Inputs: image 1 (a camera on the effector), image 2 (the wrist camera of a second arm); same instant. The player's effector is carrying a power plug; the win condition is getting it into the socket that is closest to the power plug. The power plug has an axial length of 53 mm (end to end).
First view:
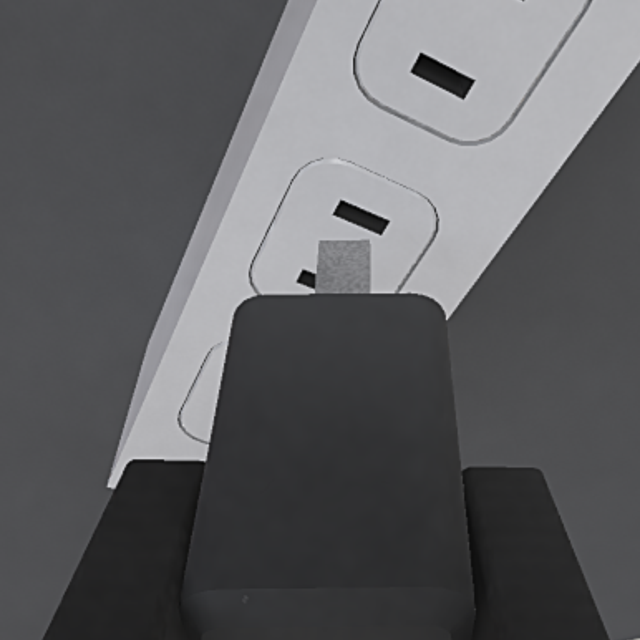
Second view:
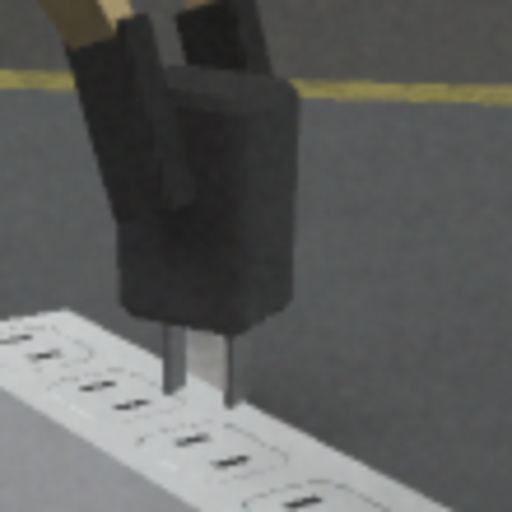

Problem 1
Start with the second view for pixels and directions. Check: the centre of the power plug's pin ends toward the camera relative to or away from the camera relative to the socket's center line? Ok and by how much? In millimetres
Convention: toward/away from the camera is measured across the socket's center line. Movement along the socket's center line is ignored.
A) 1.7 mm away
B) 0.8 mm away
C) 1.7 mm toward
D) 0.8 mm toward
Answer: A
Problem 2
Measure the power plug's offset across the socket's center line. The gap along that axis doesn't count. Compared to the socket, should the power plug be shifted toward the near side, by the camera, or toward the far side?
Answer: Toward the near side, 1.7 mm.
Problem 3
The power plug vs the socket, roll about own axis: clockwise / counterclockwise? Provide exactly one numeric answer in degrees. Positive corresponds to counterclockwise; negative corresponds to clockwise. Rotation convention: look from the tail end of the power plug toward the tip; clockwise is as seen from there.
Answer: +27
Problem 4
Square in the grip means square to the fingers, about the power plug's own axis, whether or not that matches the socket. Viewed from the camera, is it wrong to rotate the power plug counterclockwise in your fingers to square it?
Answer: Yes
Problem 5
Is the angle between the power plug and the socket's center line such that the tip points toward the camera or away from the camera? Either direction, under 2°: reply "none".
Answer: none
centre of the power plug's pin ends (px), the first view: [346, 283]
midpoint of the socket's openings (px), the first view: [341, 252]
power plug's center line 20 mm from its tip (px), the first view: [342, 395]
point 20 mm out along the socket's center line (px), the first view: [338, 348]
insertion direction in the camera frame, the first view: [-0.02, -0.70, 0.71]
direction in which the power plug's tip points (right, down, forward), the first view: [-0.01, -0.72, 0.70]
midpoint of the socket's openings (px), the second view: [211, 451]
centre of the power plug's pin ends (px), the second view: [205, 397]
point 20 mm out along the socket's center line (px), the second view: [211, 343]
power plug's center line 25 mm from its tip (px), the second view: [206, 257]
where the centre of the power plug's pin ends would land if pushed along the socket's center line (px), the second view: [205, 447]
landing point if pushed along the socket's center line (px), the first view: [347, 241]
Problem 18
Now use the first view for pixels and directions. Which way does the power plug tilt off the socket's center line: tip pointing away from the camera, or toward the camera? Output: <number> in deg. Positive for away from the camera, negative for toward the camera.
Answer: -1
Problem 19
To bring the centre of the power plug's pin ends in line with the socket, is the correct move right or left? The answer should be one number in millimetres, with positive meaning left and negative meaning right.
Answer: +0.8
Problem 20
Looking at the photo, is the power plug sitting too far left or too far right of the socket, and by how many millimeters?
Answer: Too far right, 0.8 mm
